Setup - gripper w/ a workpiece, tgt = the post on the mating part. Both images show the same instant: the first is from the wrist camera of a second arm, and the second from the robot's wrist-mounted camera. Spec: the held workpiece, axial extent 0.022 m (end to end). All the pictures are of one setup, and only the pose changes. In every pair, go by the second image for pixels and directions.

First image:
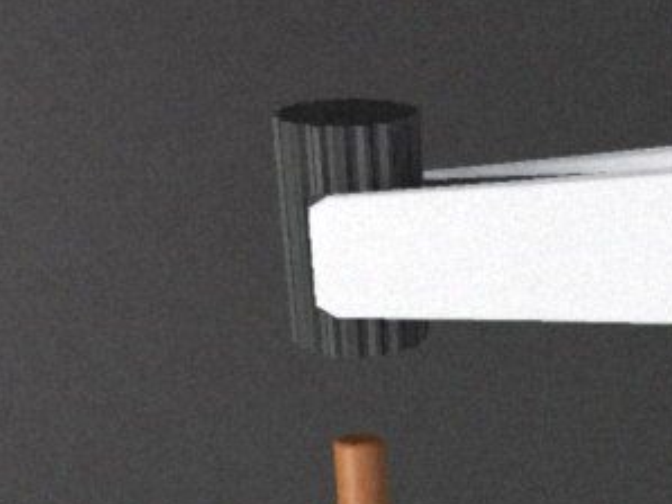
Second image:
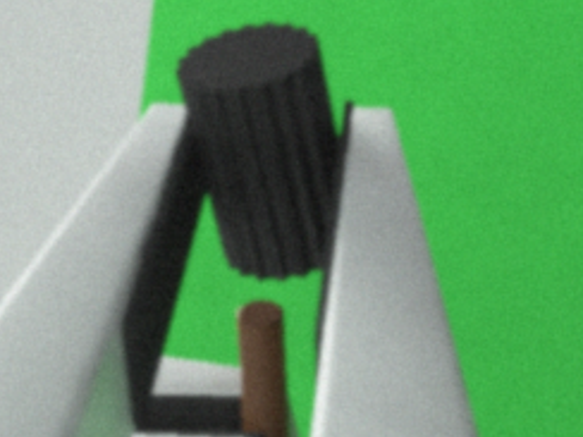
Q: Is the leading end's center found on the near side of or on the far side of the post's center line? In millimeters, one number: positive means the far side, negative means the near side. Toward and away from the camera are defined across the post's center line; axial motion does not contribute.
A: -1.6
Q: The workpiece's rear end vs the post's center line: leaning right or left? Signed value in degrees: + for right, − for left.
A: -9
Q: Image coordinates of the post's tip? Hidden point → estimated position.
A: x=260, y=311
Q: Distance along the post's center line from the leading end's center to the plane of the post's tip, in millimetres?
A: 10.3 mm

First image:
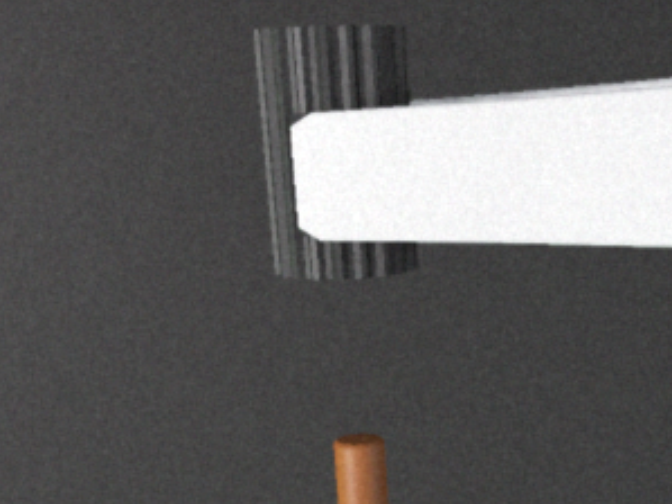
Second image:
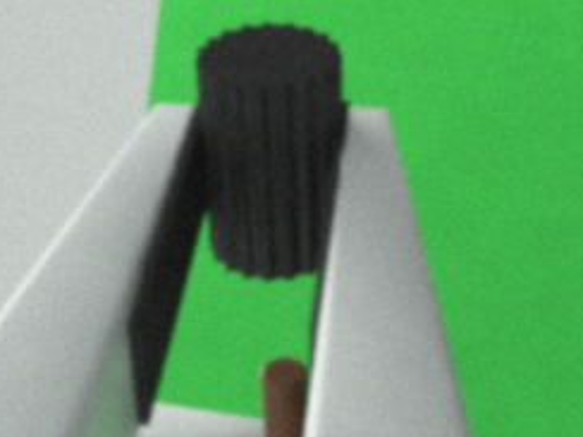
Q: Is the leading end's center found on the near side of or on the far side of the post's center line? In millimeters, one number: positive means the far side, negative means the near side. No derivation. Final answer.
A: 0.0
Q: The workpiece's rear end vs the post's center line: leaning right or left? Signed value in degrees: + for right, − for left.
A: 0
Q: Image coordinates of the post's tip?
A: x=283, y=370
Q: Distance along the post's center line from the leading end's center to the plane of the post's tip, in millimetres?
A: 17.5 mm

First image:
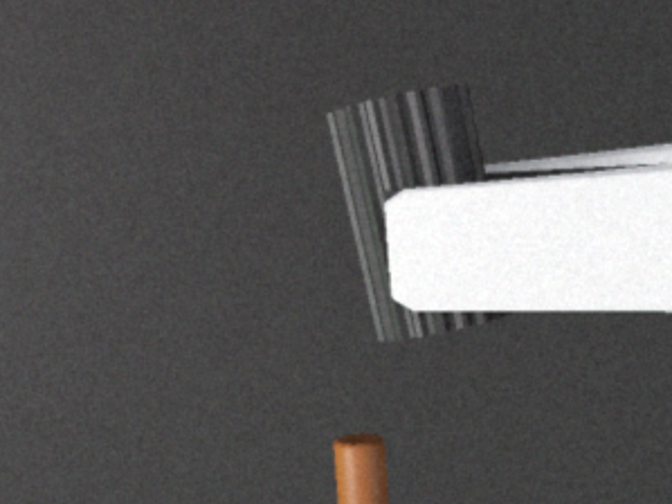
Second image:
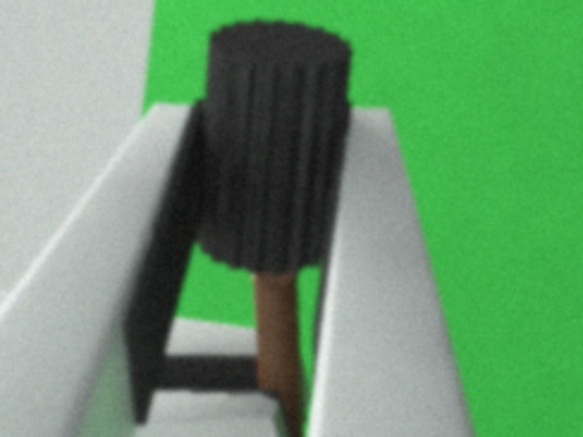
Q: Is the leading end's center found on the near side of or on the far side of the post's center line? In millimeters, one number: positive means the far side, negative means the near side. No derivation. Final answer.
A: -9.7
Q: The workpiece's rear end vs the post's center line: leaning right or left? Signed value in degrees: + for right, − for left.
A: 7
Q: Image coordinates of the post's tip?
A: x=275, y=273
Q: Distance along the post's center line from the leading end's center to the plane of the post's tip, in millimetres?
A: 11.3 mm

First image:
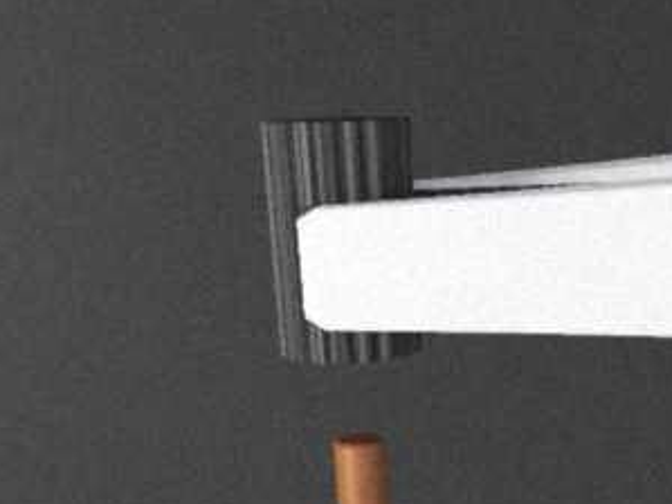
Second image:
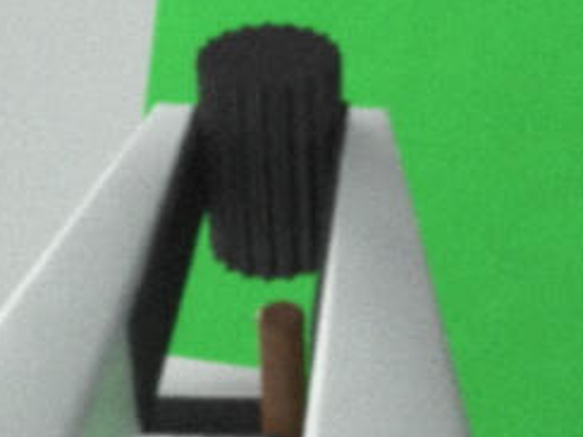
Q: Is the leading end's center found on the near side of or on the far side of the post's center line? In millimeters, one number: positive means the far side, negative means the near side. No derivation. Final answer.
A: 0.1
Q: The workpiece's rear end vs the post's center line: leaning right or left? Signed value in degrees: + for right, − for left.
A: 0
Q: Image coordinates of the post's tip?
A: x=281, y=313
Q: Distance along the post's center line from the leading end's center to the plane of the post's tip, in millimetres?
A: 9.4 mm
